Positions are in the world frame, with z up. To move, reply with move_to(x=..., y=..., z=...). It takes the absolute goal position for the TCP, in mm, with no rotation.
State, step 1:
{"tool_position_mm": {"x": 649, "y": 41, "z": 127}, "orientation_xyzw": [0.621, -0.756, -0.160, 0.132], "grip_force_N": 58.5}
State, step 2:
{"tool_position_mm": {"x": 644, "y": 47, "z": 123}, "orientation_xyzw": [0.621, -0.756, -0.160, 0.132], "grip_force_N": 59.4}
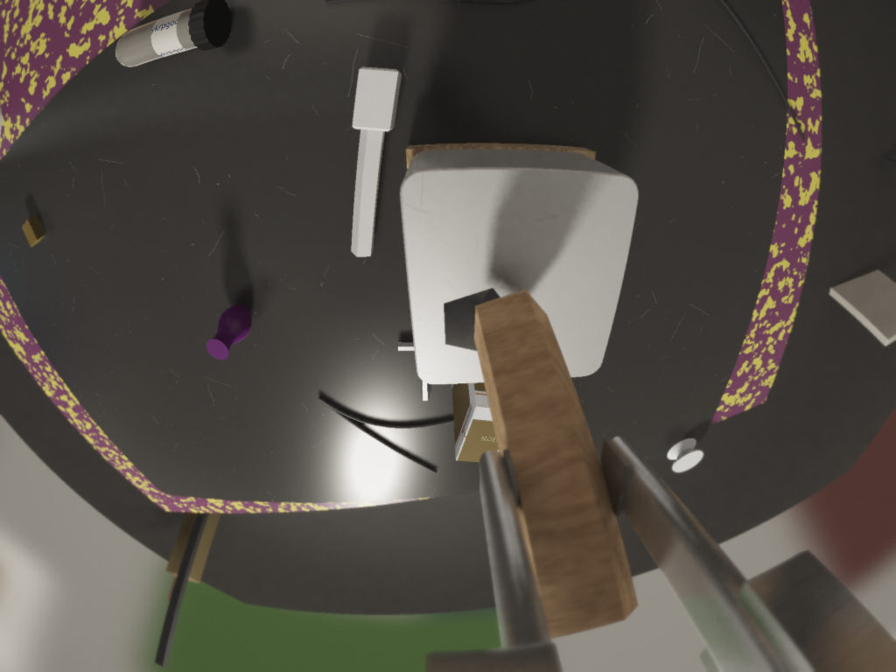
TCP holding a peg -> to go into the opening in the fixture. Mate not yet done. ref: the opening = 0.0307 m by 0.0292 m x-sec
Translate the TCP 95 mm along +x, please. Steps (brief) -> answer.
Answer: Now at {"x": 644, "y": 47, "z": 123}
Move by {"x": 95, "y": 0, "z": 0}
x: 644 + 95 = 739
y: 47 + 0 = 47
z: 123 + 0 = 123
Answer: move_to(x=739, y=47, z=123)
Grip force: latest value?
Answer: 59.4 N
